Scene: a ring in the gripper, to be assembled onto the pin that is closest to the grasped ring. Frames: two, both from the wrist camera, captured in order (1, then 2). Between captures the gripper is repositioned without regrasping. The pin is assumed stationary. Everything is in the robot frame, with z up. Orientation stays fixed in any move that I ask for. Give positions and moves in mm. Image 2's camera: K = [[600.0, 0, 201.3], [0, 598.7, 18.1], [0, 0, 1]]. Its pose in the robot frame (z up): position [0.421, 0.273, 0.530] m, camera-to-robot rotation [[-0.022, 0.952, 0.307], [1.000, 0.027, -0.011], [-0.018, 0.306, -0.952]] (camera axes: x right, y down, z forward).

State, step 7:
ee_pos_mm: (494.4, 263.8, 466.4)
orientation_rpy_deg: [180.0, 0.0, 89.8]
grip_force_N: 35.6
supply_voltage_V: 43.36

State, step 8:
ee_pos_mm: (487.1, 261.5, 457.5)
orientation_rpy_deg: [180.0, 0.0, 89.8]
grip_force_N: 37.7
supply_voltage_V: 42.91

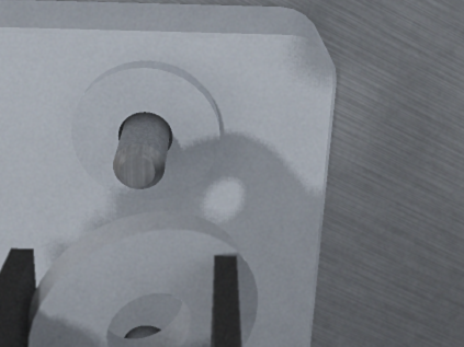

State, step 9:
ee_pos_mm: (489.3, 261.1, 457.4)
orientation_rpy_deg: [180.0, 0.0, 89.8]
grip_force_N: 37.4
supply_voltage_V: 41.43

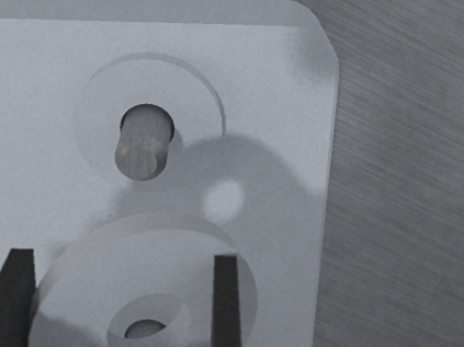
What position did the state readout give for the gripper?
(489.3, 261.1, 457.4)
